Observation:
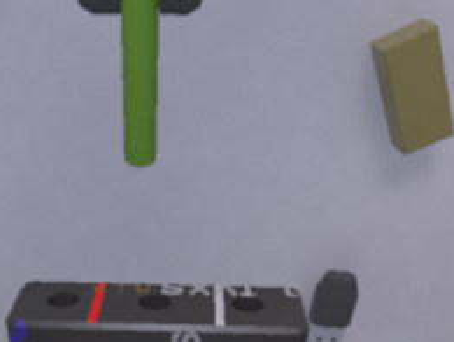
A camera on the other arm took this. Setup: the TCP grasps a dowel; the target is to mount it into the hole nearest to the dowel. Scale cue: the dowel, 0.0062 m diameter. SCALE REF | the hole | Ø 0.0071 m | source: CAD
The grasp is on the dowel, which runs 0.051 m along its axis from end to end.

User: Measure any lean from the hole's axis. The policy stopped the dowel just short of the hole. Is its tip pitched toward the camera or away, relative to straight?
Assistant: Its tip is pitched away from the camera.
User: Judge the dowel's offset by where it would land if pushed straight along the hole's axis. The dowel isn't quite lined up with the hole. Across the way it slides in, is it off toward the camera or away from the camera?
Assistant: away
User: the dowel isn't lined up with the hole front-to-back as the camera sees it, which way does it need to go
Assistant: forward, toward the camera
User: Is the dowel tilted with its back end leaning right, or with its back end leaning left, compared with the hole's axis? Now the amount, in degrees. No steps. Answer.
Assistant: 1° right
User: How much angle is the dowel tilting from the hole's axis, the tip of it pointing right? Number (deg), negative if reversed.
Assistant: -1
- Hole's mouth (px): (154, 302)
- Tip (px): (140, 159)
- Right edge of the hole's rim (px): (171, 301)
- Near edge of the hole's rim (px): (155, 310)
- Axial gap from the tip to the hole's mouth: 30 mm
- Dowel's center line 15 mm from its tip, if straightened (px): (138, 75)
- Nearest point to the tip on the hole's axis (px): (153, 164)
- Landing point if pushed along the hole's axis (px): (143, 295)
